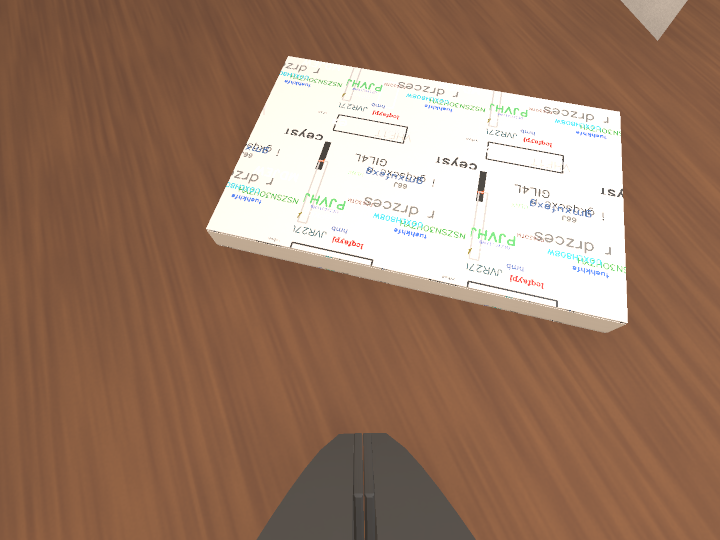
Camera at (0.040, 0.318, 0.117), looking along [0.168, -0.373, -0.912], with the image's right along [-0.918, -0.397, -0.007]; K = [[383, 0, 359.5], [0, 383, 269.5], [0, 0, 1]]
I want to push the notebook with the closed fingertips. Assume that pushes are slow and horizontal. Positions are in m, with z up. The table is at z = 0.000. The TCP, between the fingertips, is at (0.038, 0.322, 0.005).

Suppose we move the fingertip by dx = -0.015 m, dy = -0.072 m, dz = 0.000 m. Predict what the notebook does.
It slides, and turns counterclockwise by about 15° (seen from above).

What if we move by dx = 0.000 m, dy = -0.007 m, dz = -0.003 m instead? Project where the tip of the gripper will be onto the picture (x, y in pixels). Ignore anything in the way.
(373, 433)

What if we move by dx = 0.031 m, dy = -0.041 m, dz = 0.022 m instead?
(317, 254)

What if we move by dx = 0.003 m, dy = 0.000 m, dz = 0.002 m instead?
(353, 457)
